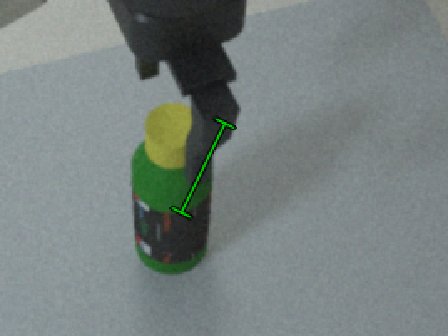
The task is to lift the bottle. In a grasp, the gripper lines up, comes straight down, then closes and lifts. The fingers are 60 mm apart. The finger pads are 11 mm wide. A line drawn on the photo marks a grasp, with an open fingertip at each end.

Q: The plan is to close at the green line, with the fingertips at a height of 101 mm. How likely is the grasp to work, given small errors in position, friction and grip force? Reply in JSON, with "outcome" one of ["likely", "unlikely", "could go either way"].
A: {"outcome": "unlikely"}
